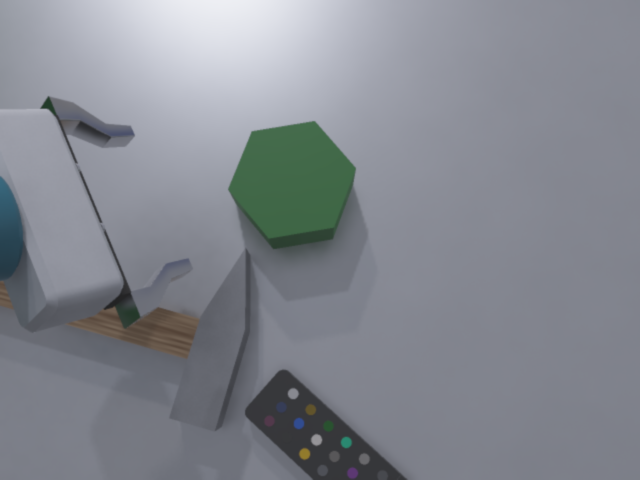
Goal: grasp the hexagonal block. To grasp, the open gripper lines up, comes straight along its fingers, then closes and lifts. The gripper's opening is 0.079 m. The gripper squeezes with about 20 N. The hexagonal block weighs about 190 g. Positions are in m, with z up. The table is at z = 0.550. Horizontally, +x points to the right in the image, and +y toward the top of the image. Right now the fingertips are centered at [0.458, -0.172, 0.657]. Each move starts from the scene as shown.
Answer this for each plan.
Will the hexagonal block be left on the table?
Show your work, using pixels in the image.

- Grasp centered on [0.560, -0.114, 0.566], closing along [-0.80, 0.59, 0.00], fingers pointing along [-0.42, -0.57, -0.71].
Open fingertips: [288, 122] and [375, 184]
Their height above the table: 0.016 m
Way in: clear.
The fingers overlap it by 0.013 m from their tips.
They meet a corner or a slope.
That's too steep for friction to hold.
Answer: Yes.

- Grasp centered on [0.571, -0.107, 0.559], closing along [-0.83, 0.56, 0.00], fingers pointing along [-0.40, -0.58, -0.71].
Open fingertips: [301, 119] and [389, 176]
Their height above the table: 0.009 m
Way in: clear.
Between the pads: nothing. They close 0.002 m to the side of it.
Answer: Yes.
